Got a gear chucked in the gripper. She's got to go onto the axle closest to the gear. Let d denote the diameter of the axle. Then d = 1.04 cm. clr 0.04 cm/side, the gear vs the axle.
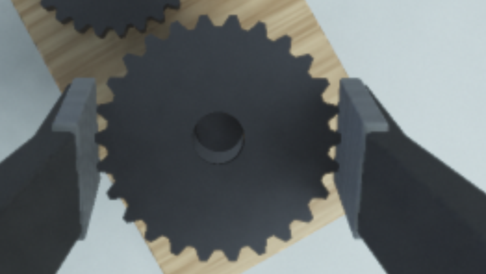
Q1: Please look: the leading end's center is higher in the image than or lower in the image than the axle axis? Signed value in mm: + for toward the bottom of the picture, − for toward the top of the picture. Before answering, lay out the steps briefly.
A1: Leading end at (217, 138), axle at (219, 129)
Gap along the axis ≈ 3.6 mm
Pushed straight on, it lands at (217, 138)
Its miss has a component of 9.0 px toward the bottom of the picture
Scale that way ≈ 4.42 px/mm
Offset = 9.0 / 4.42 = 2.0 mm
Answer: 2.0
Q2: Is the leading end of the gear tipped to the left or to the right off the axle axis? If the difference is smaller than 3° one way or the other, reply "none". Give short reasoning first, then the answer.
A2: Leading end at (217, 138)
10 mm back along its center line: (218, 138)
If it were straight, that would be at (218, 138)
The difference has a component of 0.1 px to the left
At about 4.79 px/mm, that's 0.1 / 4.79 = 0.0 mm
Its back end leans asin(0.0 / 10) = 0° that way
Answer: none
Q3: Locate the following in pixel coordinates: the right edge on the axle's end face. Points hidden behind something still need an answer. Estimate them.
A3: (242, 129)
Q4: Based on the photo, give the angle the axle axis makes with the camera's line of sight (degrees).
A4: 2°
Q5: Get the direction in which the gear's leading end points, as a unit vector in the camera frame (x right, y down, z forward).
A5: [0.00, -0.01, 1.00]
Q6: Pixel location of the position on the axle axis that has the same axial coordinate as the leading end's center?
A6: (220, 129)
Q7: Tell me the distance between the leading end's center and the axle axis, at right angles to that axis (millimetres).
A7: 2.1 mm
